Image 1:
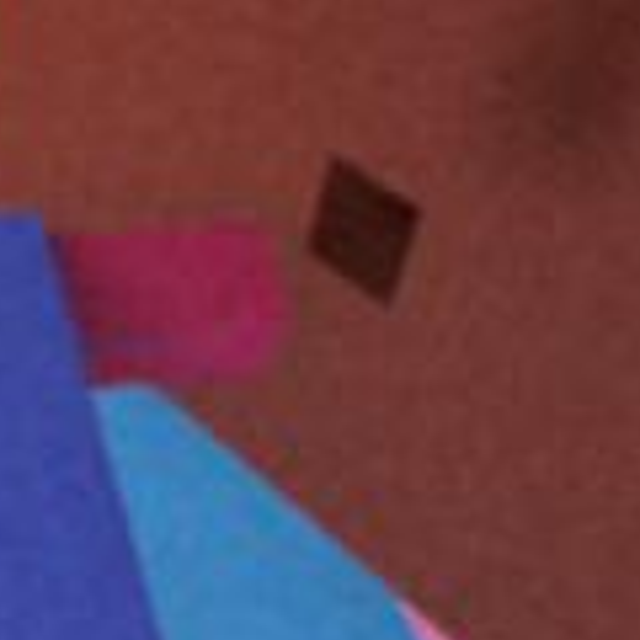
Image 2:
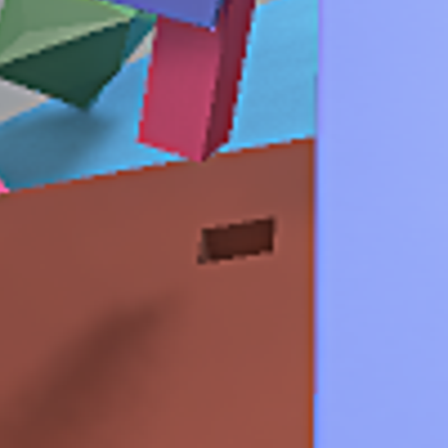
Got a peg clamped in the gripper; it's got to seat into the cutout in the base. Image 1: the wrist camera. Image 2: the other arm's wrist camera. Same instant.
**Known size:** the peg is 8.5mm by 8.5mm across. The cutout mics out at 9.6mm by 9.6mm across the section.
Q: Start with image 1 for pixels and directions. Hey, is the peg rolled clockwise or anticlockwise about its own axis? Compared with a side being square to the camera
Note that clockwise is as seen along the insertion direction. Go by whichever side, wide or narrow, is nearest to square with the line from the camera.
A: anticlockwise
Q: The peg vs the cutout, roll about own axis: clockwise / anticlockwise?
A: clockwise
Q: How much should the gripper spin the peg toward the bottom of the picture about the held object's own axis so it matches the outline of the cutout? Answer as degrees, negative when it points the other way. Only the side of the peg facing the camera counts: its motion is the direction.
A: -20
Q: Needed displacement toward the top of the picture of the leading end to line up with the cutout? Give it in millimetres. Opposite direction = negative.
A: 2.4
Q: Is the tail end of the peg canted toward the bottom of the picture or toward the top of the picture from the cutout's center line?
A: up
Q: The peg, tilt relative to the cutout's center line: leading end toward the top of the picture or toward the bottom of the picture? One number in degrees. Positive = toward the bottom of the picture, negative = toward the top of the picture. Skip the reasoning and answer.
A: 15
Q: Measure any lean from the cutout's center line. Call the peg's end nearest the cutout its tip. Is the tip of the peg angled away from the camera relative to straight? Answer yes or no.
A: no
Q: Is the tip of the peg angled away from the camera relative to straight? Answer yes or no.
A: no
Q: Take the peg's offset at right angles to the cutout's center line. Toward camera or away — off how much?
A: 2.5 mm toward the camera.
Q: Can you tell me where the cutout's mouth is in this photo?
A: (360, 231)
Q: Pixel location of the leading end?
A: (256, 300)
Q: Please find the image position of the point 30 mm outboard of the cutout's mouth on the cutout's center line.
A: (60, 331)
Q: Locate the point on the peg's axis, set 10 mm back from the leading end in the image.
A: (127, 308)
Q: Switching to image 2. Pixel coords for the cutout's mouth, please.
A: (236, 240)
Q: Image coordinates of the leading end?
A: (183, 141)
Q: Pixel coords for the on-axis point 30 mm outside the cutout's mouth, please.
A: (183, 15)
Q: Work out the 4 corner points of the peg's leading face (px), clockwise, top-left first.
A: (136, 142), (167, 121), (229, 141), (201, 163)
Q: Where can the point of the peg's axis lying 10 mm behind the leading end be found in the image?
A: (196, 65)
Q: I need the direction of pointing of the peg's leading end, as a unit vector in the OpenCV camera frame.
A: [-0.20, 0.86, 0.48]
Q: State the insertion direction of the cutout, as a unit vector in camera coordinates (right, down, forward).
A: [0.17, 0.85, 0.50]
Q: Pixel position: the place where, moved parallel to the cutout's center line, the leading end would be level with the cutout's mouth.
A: (209, 245)
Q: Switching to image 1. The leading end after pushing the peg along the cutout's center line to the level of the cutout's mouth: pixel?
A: (393, 252)
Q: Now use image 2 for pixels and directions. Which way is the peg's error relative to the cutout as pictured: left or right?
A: Left
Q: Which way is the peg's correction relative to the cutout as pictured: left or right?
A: Right
